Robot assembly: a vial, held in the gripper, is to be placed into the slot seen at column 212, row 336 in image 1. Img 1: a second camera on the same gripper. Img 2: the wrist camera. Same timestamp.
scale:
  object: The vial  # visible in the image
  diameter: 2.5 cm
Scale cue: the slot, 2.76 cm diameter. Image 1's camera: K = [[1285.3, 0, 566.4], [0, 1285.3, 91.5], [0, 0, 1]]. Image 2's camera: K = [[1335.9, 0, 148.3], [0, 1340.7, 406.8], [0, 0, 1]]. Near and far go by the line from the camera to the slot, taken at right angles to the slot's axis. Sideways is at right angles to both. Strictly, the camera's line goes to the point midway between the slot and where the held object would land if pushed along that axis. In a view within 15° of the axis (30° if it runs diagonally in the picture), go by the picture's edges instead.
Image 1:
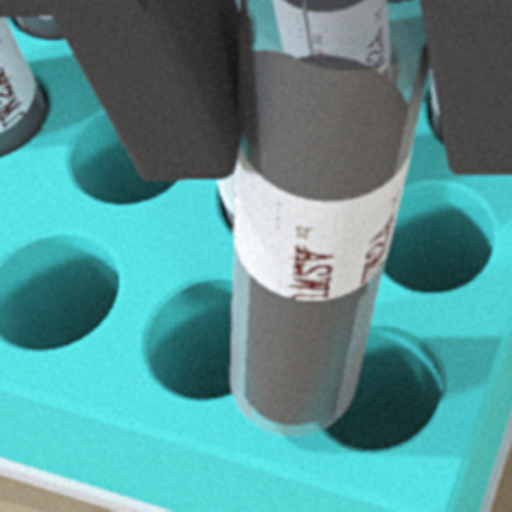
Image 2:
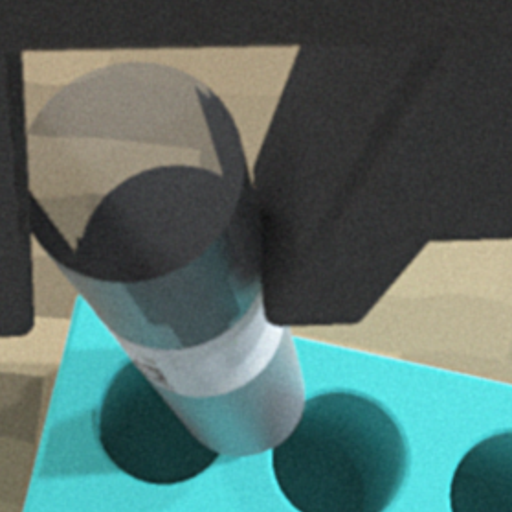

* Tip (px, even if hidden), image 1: (294, 377)
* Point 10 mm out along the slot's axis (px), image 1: (204, 315)
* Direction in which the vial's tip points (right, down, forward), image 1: [-0.22, 0.56, 0.80]
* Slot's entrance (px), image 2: (339, 457)
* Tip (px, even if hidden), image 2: (242, 395)
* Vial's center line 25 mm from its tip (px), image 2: (228, 368)
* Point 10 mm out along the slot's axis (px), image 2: (346, 449)
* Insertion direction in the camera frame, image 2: [0.01, 0.20, 0.98]
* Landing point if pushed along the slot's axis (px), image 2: (239, 403)
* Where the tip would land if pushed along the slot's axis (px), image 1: (298, 393)
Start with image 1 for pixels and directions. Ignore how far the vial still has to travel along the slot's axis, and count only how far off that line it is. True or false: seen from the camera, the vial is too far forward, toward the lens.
True
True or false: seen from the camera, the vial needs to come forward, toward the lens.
False
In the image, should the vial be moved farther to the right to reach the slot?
No
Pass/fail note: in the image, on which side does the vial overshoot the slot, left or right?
Right
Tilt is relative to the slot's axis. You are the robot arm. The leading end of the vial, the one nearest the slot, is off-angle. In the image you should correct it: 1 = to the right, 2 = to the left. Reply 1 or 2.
1
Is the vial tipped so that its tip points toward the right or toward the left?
Its tip points toward the left.
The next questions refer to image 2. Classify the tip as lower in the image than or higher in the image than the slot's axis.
Higher
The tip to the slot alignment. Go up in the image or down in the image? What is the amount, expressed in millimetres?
11.3 mm down
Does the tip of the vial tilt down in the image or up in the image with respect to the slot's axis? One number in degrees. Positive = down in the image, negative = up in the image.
-1
